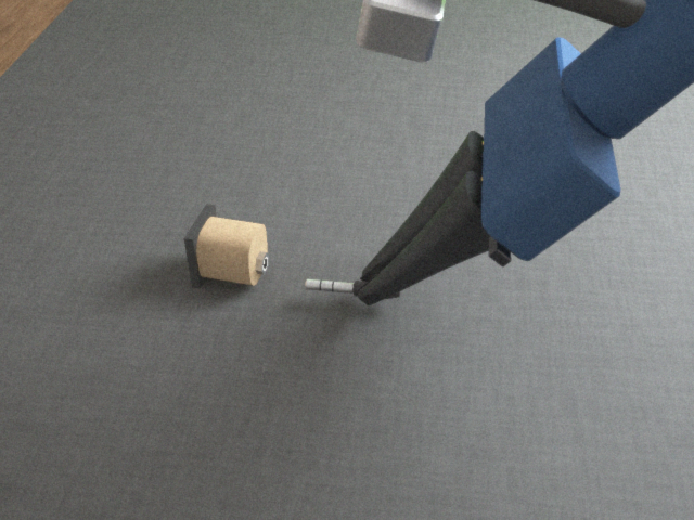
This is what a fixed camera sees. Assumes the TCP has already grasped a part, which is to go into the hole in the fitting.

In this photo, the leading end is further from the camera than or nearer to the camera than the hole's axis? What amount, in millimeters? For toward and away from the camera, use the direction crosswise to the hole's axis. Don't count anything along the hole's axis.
Can't tell exactly from this view: probably between 10.0 mm nearer and 0.0 mm. I'd look again from closer, or from another side.
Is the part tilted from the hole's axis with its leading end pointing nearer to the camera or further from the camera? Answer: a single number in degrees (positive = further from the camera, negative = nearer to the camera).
-4.3
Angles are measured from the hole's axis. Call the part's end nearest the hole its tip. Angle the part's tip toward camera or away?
away
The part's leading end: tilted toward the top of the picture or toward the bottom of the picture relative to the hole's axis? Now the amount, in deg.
4.6 degrees down
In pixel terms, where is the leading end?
(305, 284)
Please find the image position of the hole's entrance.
(265, 263)
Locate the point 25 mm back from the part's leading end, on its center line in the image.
(346, 287)
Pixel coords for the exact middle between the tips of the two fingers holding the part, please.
(365, 288)
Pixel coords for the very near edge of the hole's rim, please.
(263, 263)
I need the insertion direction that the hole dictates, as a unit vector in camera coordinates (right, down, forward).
[-0.97, -0.15, 0.19]
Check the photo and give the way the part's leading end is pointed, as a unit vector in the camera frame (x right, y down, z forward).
[-0.99, -0.08, 0.12]
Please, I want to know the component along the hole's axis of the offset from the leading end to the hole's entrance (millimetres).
28.7
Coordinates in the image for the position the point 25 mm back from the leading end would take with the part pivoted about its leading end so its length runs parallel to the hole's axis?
(345, 290)
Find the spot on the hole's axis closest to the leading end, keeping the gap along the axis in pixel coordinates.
(309, 271)
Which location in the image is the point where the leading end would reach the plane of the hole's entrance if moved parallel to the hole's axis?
(260, 276)
